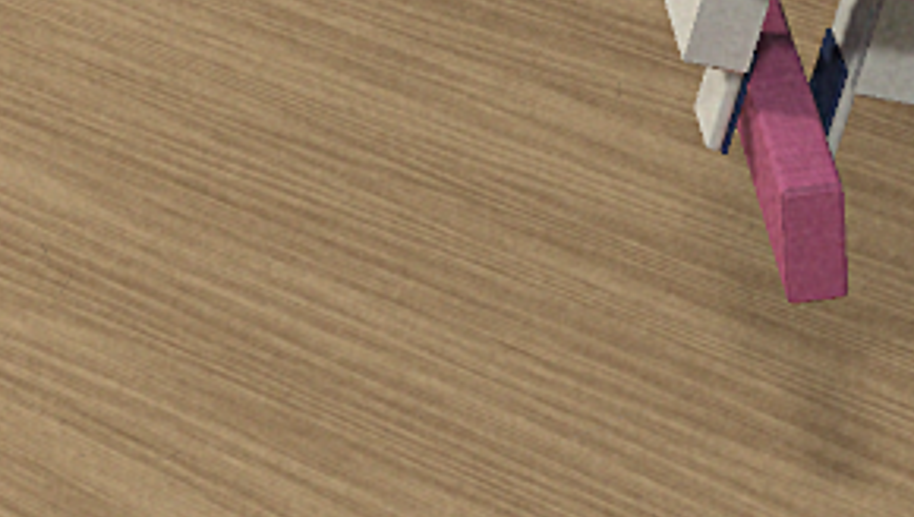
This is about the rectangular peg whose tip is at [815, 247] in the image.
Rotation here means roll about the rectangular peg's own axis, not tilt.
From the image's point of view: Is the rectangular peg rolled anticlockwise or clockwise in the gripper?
anticlockwise
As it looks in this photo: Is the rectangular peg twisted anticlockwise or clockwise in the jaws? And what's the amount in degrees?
anticlockwise, 20 degrees
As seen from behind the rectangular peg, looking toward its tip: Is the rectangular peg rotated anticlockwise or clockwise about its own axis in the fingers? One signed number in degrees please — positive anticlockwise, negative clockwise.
-20
